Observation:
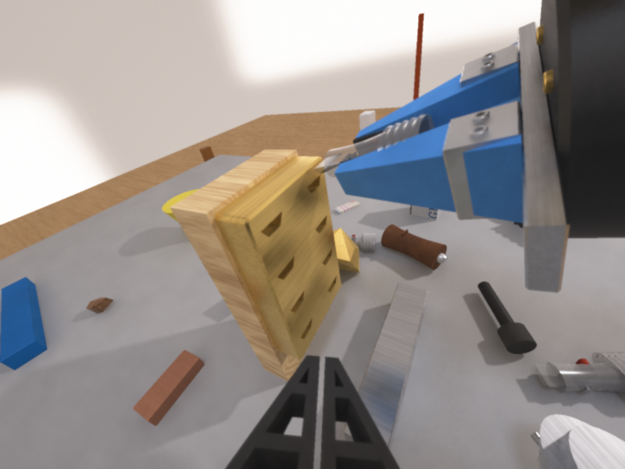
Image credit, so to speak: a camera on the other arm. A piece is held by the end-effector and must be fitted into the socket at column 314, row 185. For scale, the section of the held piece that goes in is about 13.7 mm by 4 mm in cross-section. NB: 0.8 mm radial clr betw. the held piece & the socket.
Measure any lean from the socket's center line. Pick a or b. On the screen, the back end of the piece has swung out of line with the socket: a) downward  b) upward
b

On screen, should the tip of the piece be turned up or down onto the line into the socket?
up

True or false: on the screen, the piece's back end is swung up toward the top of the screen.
True

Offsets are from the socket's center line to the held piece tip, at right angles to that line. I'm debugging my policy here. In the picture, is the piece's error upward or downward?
Upward

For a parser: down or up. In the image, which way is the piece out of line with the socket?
up

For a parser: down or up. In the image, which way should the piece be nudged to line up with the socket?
down

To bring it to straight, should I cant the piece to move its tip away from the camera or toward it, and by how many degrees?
Tip toward the camera, 11°

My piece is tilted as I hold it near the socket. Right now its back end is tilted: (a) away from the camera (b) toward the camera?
b

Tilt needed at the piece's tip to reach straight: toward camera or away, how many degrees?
Toward, 11°
